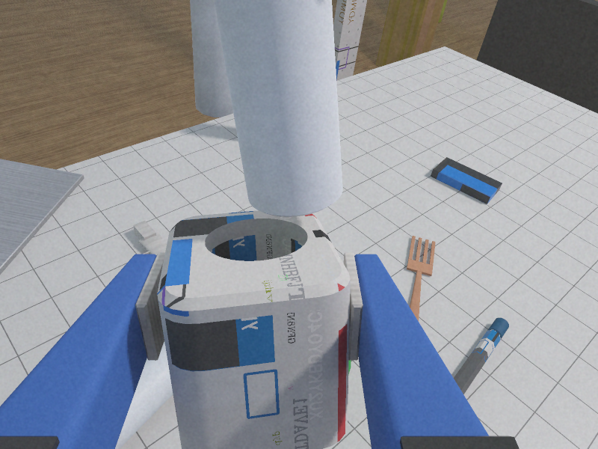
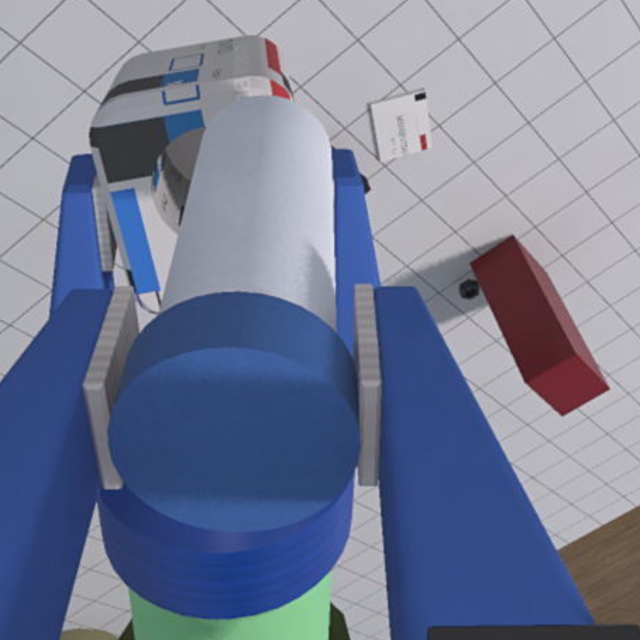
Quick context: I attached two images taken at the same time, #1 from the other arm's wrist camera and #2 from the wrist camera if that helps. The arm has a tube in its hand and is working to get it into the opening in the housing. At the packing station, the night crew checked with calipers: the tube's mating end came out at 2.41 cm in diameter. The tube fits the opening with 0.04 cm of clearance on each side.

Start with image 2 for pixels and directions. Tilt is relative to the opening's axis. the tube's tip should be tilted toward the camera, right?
no

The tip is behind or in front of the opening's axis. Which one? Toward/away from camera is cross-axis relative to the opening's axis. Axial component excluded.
in front

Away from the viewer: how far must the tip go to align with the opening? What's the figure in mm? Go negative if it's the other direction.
9.5

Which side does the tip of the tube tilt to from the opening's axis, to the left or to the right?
right

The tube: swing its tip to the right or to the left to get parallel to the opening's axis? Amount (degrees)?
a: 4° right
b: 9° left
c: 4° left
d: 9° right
c

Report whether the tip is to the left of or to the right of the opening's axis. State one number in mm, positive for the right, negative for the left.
9.5

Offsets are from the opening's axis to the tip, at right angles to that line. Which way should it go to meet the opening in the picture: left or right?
Left
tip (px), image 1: (295, 195)
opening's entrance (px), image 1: (256, 237)
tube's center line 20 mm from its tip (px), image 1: (287, 119)
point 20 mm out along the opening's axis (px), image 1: (251, 157)
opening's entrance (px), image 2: (215, 188)
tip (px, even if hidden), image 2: (266, 153)
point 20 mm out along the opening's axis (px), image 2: (213, 227)
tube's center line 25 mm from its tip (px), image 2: (258, 223)
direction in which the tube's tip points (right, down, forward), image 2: [-0.01, -0.53, 0.85]
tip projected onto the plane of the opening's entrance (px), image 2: (265, 141)
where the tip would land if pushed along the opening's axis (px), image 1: (296, 222)

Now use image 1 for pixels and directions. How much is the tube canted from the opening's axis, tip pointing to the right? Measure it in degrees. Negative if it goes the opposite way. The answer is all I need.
5

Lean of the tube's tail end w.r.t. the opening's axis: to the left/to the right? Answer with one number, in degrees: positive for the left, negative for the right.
5
